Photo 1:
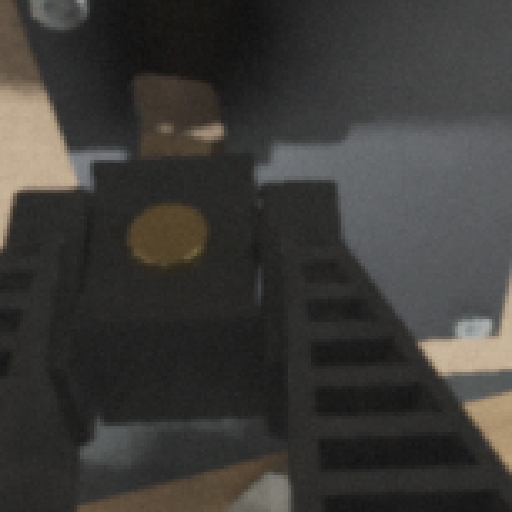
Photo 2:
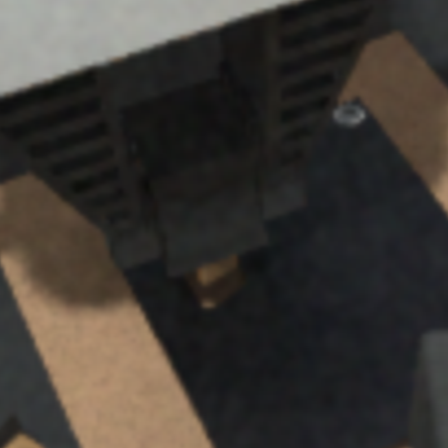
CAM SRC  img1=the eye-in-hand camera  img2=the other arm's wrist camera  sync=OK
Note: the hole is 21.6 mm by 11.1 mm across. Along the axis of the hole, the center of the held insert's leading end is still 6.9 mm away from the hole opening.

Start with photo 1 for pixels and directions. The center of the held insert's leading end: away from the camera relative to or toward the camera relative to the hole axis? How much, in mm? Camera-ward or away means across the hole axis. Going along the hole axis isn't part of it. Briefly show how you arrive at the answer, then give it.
Photo 1: tip at [182, 178], hole at [182, 134]
Photo 2: tip at [207, 247], hole at [208, 263]
Let g be the gap along the axis, d the offset away from photo 1's camera, and s the offset to the right in photo 1
s ≈ 0.3 mm
In photo 1 it looks 6.0 mm out along the axis: 0.68 g + 0.73 d = 6.0
In photo 2 it looks 3.2 mm out along the axis: 0.66 g - 0.75 d + 0.04 s = 3.2
Solving: g = 6.9 mm, d = 1.8 mm
So: 1.8 mm away
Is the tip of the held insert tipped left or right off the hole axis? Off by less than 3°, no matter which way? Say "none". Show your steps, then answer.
Tip at [182, 178]
30 mm back along its center line: [176, 366]
If it were straight, that would be at [173, 369]
The difference has a component of 3.1 px right
At about 8.96 px/mm, that's 3.1 / 8.96 = 0.3 mm
Its tail end leans asin(0.3 / 30) = 1° that way, so its tip points left
So: none
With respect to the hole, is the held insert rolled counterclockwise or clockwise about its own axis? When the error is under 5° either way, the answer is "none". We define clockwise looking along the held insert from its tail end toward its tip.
none
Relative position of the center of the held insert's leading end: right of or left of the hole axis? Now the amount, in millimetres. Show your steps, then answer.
Tip at [182, 178], hole at [182, 134]
Gap along the axis ≈ 6.9 mm
Pushed straight in, it lands at [183, 143]
Its miss has a component of 2.0 px right
Scale that way ≈ 7.3 px/mm
Offset = 2.0 / 7.3 = 0.3 mm
So: 0.3 mm right
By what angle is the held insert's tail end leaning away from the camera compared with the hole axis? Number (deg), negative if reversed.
-1
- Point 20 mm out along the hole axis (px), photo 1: [176, 245]
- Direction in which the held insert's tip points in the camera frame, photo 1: [-0.05, -0.75, 0.66]
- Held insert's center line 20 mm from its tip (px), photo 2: [192, 174]
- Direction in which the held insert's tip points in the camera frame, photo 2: [0.07, 0.56, 0.83]
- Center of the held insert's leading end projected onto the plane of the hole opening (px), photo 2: [211, 269]
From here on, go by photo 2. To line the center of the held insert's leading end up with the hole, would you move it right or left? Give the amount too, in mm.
0.4 mm left
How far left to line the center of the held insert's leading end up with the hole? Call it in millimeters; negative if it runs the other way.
+0.4
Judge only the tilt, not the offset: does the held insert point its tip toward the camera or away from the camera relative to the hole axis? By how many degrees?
1° toward
